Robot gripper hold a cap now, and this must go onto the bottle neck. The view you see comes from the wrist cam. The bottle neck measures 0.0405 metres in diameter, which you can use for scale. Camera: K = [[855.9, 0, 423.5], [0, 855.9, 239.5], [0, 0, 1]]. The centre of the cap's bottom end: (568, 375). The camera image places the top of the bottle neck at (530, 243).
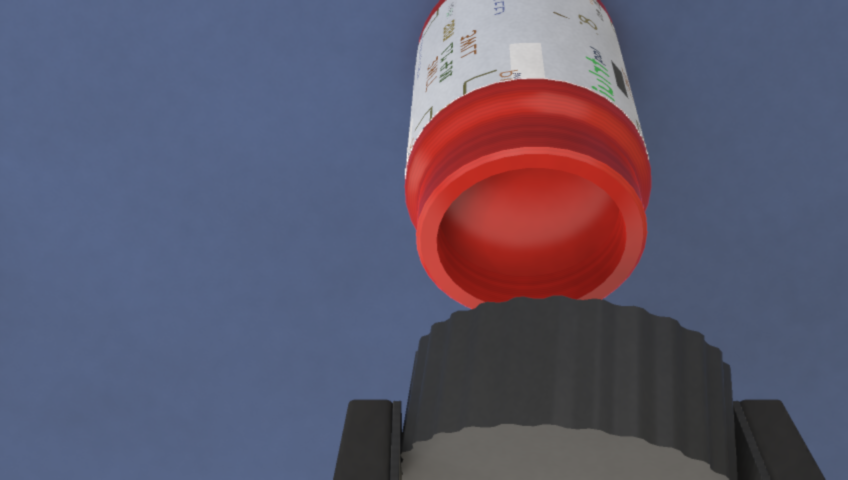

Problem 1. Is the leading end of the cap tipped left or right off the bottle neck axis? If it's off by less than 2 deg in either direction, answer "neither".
Right
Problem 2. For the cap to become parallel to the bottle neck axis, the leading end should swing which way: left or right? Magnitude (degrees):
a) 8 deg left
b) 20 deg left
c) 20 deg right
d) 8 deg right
a
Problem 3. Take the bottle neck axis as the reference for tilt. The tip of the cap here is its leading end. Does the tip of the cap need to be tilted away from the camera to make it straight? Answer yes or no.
yes
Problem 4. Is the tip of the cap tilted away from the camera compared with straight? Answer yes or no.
no
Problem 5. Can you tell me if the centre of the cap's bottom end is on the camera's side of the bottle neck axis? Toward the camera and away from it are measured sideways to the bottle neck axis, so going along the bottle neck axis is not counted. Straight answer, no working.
No
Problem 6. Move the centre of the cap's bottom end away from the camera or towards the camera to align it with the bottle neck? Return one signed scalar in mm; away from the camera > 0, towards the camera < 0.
-2.1
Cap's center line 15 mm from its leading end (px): (562, 471)
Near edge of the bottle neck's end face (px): (521, 154)
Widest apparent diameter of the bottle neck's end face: 222 px
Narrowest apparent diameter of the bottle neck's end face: 165 px
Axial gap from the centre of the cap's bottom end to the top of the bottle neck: 28.5 mm
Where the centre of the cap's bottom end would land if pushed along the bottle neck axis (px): (554, 250)
